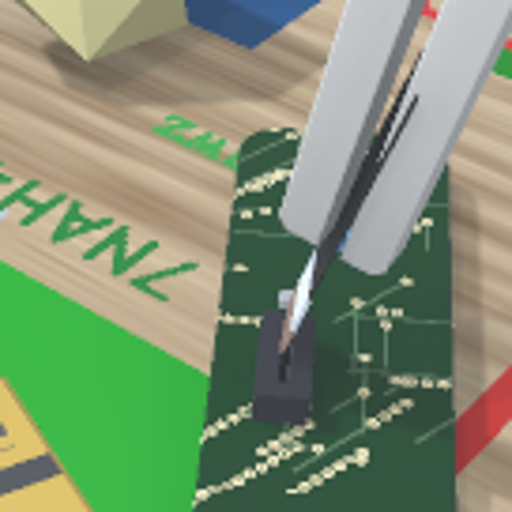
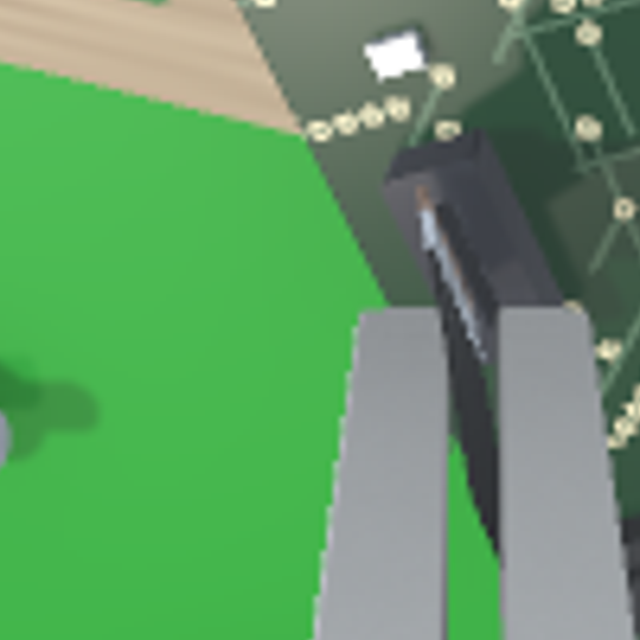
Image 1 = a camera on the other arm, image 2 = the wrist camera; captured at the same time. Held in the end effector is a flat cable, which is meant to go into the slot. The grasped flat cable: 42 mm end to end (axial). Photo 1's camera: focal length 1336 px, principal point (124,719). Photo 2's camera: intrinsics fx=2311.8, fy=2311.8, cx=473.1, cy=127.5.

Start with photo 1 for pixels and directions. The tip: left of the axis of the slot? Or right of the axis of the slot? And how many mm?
left, 0.4 mm

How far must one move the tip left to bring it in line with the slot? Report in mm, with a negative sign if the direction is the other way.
-0.4

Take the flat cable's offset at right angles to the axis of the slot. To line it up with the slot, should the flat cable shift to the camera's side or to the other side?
the camera's side

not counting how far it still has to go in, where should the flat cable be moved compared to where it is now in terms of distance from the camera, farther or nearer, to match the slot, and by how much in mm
nearer, 3.6 mm

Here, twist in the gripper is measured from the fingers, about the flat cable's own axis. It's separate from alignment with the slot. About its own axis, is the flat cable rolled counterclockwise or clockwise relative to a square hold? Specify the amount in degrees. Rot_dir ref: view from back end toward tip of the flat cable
counterclockwise, 19°

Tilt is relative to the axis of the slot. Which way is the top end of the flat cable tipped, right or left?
It's tipped right.

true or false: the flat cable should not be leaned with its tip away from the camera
true

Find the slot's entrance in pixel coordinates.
(285,353)

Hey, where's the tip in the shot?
(286,326)

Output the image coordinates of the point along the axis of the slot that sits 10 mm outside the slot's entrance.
(292,297)

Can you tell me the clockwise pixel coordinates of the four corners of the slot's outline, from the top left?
(282,326), (292,327), (288,381), (278,380)

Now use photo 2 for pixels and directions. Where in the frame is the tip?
(444,243)

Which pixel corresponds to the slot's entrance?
(470,266)

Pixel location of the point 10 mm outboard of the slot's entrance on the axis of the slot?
(445,337)

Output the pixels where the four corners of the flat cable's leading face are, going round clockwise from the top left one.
(416,187), (425,184), (471,297), (462,300)

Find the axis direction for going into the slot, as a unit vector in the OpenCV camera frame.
[0.19, -0.49, 0.85]

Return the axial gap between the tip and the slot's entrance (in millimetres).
1.9 mm

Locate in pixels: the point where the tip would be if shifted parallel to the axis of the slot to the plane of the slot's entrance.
(449,230)

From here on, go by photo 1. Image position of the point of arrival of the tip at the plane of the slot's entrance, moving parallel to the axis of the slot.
(285,337)

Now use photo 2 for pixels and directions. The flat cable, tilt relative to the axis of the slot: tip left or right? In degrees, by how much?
left, 14°
